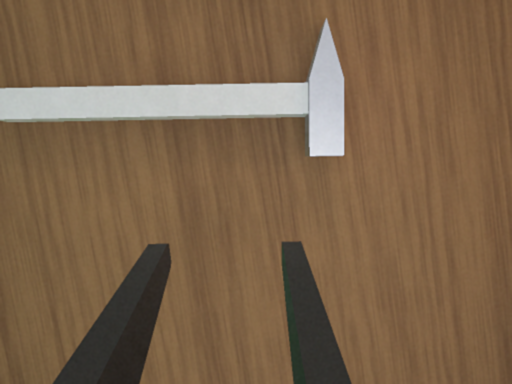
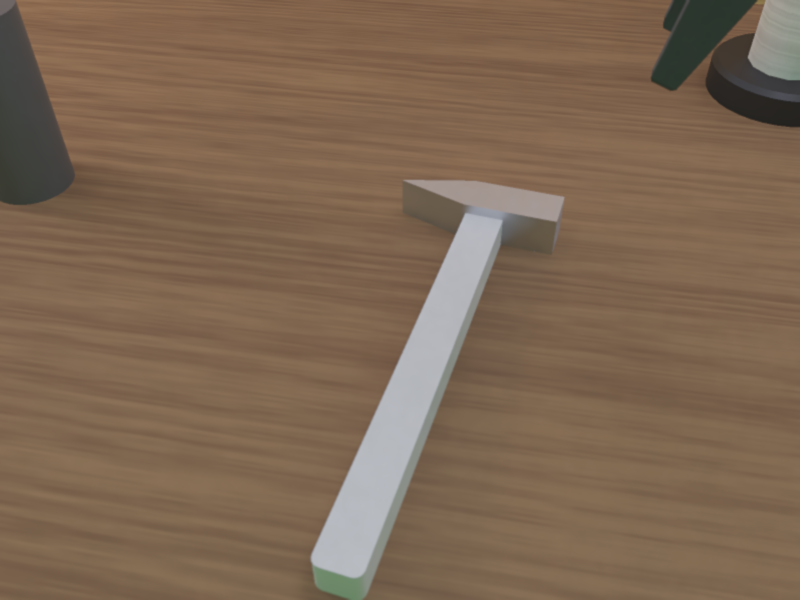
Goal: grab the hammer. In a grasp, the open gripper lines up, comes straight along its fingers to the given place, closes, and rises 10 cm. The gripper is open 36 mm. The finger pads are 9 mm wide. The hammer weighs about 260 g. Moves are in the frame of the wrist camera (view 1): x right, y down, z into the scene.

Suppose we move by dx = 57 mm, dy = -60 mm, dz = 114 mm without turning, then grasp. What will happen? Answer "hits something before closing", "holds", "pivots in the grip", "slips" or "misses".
holds

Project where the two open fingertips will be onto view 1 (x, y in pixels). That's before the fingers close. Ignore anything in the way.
(303, 128) and (360, 127)

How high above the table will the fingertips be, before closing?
15 mm
